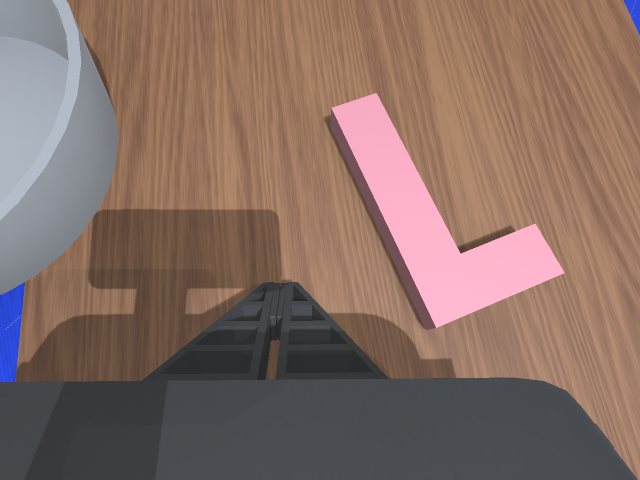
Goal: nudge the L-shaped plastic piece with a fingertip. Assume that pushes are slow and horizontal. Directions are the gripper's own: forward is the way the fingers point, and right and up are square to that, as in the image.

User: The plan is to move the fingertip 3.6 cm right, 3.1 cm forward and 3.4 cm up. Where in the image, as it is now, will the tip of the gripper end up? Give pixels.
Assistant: [384, 163]

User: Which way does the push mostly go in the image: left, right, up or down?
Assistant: up

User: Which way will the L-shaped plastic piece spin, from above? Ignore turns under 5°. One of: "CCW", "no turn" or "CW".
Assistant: CW
